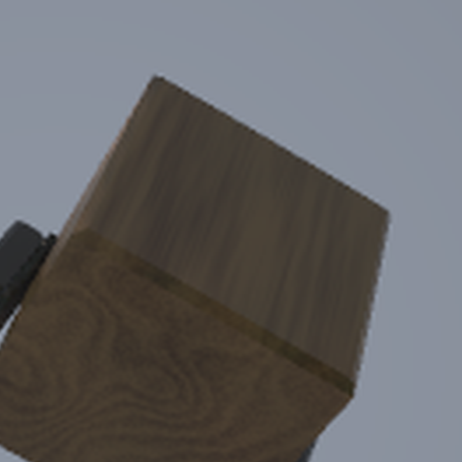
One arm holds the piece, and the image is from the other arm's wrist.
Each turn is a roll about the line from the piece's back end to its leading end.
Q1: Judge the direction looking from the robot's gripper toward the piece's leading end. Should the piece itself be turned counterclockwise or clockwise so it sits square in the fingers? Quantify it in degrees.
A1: 7° counterclockwise
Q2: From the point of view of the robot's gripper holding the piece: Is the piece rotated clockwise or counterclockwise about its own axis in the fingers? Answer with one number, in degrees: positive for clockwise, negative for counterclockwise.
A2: +7
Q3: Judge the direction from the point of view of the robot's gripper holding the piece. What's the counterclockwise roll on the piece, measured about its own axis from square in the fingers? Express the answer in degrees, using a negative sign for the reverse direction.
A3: -7
